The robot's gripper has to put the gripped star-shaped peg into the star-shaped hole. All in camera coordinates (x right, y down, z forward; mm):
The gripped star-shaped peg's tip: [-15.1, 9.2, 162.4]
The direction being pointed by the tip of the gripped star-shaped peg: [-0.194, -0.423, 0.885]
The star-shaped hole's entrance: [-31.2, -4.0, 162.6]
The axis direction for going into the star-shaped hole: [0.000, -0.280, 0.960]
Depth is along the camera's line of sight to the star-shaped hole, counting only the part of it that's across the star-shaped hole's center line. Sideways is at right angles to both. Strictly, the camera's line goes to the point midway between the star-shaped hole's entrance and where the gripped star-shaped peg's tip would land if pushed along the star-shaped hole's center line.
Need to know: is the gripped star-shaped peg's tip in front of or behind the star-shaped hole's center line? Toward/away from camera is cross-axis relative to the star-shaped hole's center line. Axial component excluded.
Behind
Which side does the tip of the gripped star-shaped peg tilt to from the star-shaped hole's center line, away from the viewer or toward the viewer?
Toward
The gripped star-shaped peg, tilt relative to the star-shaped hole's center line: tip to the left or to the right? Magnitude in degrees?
Left, 14°
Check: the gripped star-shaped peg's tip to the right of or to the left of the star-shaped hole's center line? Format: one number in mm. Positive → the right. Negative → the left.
19.9
